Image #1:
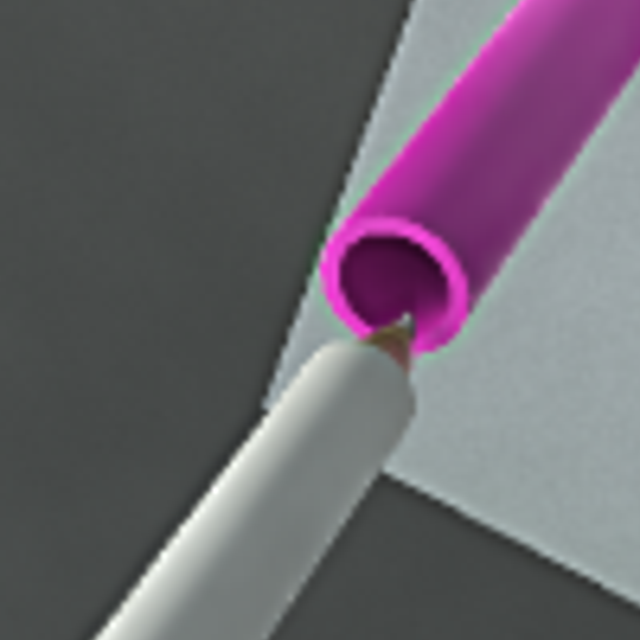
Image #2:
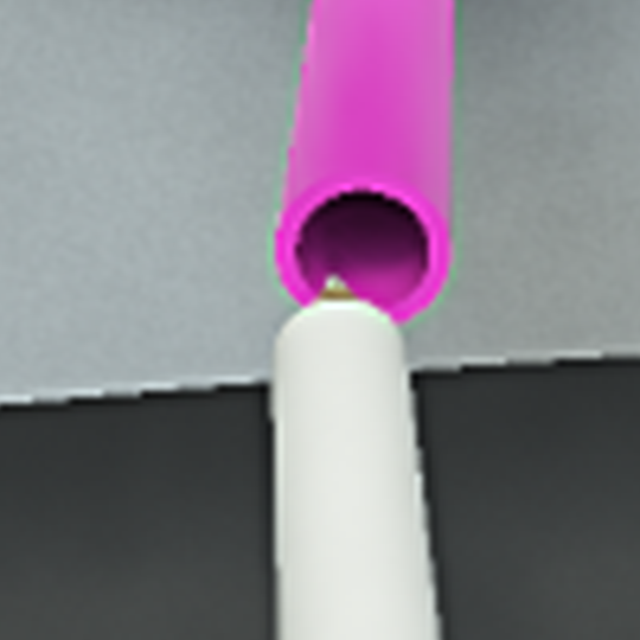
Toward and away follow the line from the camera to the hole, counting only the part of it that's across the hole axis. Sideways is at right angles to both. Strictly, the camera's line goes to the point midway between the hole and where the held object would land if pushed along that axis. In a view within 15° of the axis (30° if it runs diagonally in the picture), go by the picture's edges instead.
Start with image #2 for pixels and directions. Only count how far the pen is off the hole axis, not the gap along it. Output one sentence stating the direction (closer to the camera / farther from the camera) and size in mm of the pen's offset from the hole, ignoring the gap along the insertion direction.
The pen is 2.2 mm farther from the camera.
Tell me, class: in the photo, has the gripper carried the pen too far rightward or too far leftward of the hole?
It has carried it too far leftward.
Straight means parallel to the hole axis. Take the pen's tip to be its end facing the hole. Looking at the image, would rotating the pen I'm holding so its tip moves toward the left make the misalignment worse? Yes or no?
Yes
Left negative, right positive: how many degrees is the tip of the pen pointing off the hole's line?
-4.0°
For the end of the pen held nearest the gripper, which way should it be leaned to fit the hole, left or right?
left
